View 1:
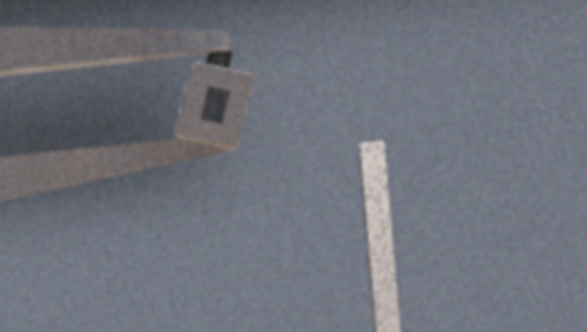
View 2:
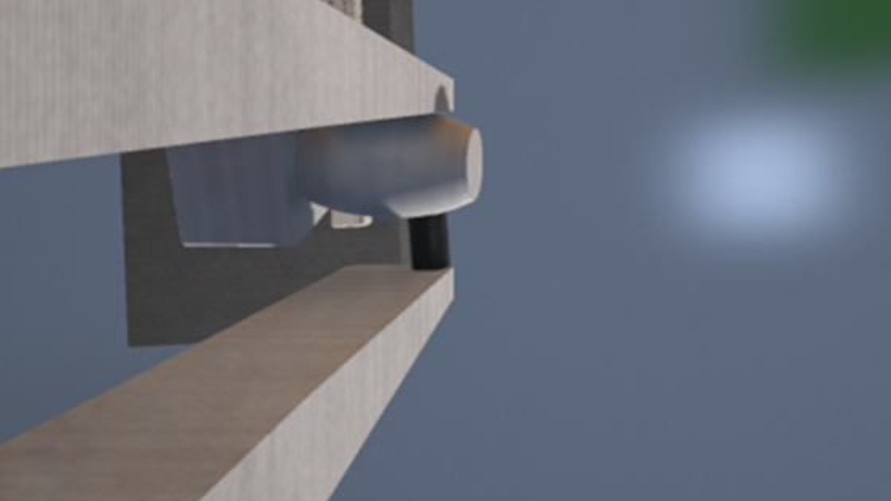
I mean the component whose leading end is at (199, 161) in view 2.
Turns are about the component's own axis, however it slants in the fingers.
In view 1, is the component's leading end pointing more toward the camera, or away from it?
toward
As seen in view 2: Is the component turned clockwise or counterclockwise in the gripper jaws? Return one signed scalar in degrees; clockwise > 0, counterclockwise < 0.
-18
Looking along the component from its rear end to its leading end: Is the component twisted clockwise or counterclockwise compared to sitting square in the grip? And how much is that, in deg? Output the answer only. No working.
counterclockwise, 18°
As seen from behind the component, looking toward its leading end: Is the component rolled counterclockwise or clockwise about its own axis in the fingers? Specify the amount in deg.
counterclockwise, 18°
